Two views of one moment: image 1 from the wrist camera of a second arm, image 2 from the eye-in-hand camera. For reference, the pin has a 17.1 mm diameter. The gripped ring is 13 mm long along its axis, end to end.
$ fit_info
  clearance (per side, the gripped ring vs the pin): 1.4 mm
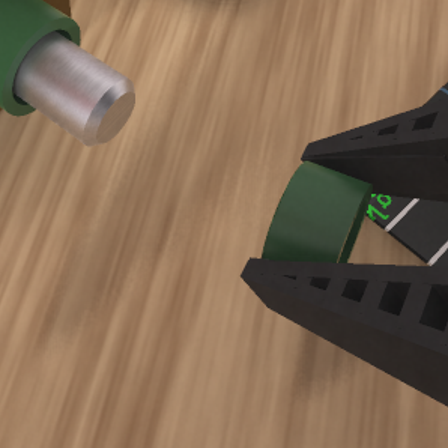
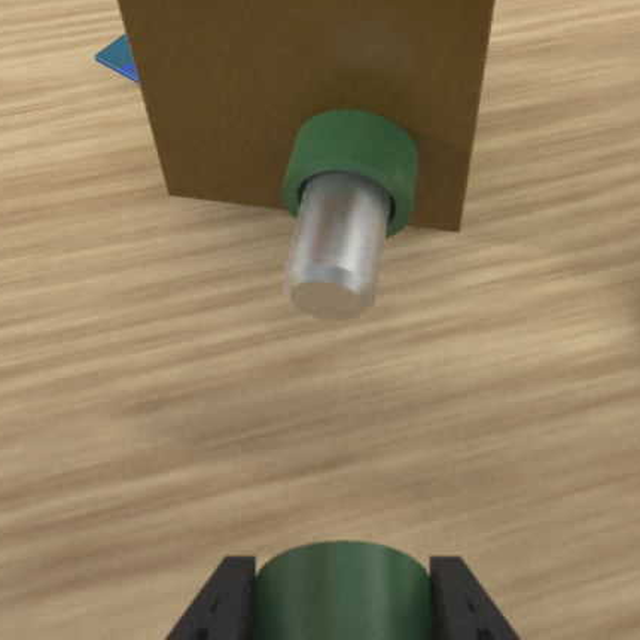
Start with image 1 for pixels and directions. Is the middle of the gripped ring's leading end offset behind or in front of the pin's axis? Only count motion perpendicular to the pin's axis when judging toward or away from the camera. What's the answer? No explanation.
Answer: Behind
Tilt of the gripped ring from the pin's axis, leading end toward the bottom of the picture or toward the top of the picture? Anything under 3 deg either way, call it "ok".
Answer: Down
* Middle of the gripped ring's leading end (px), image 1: [284, 218]
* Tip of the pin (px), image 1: [116, 118]
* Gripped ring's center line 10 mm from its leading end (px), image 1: [332, 238]
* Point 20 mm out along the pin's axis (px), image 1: [193, 170]
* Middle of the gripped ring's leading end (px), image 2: [342, 581]
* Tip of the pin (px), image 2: [326, 301]
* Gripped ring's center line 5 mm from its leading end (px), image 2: [342, 620]
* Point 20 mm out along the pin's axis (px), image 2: [303, 415]
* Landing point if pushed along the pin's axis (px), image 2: [375, 344]
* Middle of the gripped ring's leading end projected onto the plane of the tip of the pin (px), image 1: [142, 122]
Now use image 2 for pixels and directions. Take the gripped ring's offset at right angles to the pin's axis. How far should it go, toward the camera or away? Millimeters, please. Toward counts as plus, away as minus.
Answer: +11.8 mm
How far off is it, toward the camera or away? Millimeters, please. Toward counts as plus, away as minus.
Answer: -11.8 mm
